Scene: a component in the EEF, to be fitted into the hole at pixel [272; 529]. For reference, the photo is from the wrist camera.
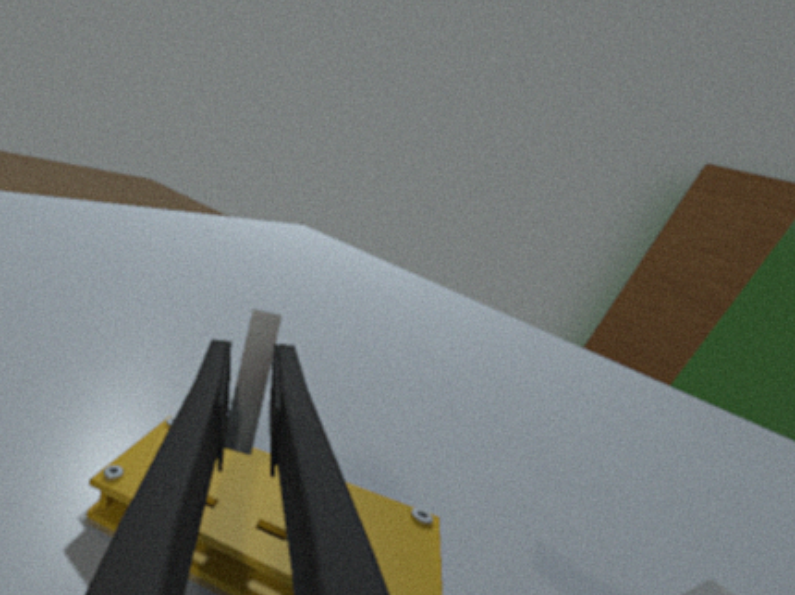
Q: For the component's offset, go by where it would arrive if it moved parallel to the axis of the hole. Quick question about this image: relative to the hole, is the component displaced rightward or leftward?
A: It's displaced leftward.

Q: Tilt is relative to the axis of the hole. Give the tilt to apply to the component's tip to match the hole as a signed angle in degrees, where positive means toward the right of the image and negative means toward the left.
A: +4°

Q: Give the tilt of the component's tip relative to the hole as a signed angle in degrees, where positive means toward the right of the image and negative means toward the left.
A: -4°

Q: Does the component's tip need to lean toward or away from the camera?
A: It needs to lean away from the camera.

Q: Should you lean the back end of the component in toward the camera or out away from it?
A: toward

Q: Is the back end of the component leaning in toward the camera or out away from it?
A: away

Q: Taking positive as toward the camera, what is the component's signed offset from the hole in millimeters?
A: +6.6 mm

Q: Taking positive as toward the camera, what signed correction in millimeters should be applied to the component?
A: -6.6 mm

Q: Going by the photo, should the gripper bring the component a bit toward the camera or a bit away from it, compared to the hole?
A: A bit away from the camera, 6.6 mm.
